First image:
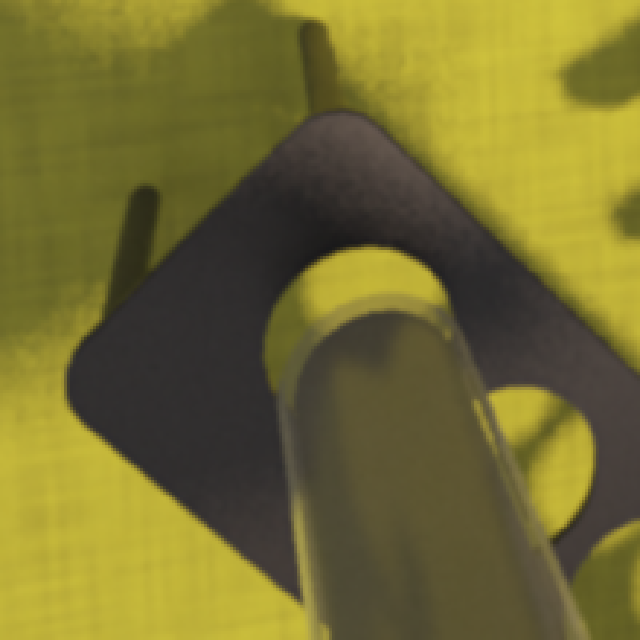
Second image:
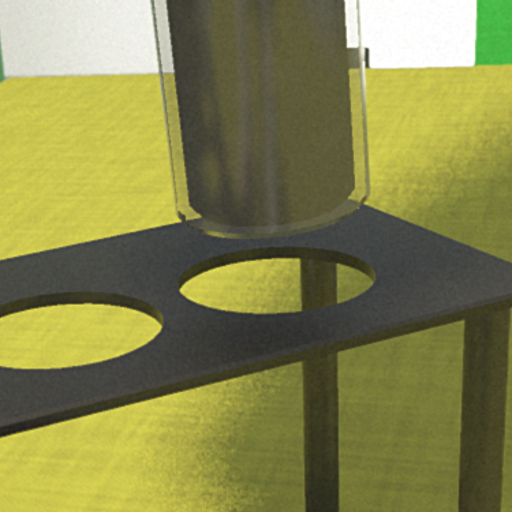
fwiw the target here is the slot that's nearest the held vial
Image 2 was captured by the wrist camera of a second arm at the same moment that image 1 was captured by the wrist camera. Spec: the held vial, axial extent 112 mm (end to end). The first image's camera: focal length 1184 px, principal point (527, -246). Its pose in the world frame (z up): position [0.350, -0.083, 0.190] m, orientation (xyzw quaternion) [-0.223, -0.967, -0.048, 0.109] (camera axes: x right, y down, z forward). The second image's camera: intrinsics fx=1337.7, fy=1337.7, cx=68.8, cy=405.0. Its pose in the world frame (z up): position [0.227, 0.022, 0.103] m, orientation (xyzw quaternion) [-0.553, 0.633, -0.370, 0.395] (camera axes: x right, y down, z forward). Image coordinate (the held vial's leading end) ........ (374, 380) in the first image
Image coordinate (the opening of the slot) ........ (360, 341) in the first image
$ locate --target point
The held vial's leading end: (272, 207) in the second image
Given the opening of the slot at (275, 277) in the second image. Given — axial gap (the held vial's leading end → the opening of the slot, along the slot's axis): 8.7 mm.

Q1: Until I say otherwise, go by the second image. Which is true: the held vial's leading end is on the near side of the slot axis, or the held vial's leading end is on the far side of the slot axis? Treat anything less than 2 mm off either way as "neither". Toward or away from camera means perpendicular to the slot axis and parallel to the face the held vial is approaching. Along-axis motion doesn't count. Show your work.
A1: The second image: tip at (272, 207), slot at (275, 277)
The first image: tip at (374, 380), slot at (360, 341)
Let g be the gap along the axis, d the offset away from the second image's camera, and s the offset to the right in the second image
s ≈ -0.1 mm
In the second image it looks 7.9 mm out along the axis: 0.94 g + 0.34 d = 7.9
In the first image it looks 0.8 mm across the axis (right is positive): -1.0 d - 0.08 s = 0.8
Solving: g = 8.7 mm, d = -0.8 mm
Answer: neither

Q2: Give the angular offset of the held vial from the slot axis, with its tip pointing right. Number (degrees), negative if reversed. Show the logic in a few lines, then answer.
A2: Tip at (272, 207)
10 mm back along its center line: (264, 120)
If it were straight, that would be at (269, 119)
The difference has a component of 4.7 px left
At about 9.26 px/mm, that's 4.7 / 9.26 = 0.5 mm
Its back end leans asin(0.5 / 10) = 3° that way, so its tip points right
Answer: 3

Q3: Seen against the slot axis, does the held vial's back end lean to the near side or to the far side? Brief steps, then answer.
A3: Tip at (272, 207)
10 mm back along its center line: (264, 120)
If it were straight, that would be at (269, 119)
The difference has a component of 0.9 px to the near side
At about 2.11 px/mm, that's 0.9 / 2.11 = 0.4 mm
Its back end leans asin(0.4 / 10) = 2° that way, so its tip points to the far side
Answer: Near side
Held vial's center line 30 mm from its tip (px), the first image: (428, 579)
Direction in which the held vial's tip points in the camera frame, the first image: [-0.28, -0.08, 0.96]
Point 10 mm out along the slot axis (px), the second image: (272, 193)
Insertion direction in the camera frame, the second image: [0.09, 0.91, 0.41]
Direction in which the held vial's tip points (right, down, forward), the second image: [0.15, 0.88, 0.44]
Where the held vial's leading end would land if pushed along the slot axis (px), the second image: (274, 280)
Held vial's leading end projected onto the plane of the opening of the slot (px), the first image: (367, 340)
